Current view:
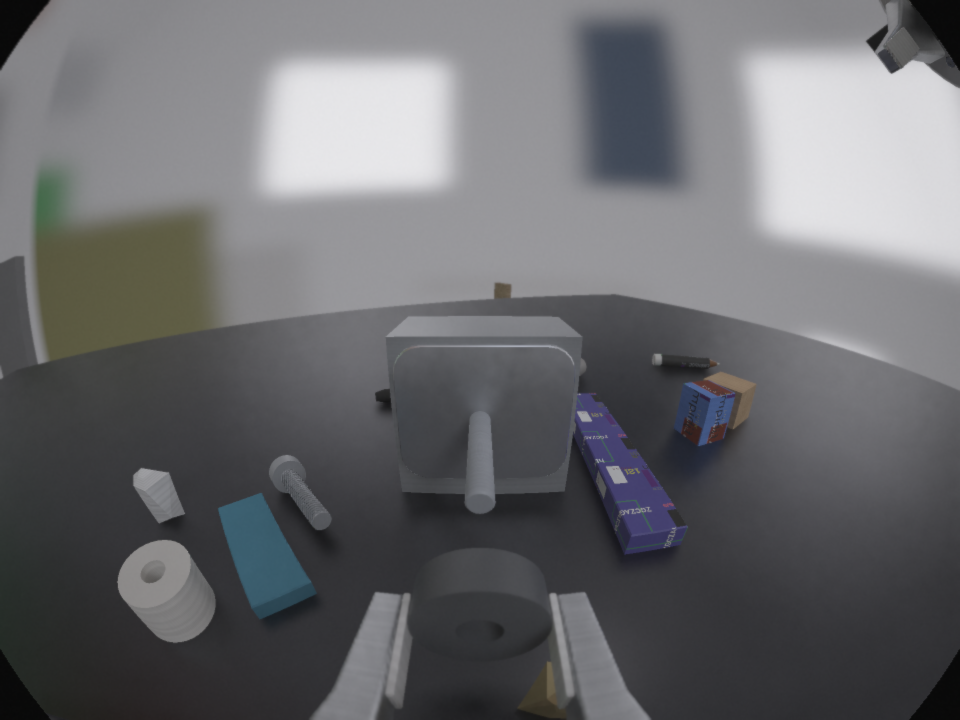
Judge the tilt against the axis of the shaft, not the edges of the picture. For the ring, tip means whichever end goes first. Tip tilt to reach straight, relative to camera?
3° toward the camera.
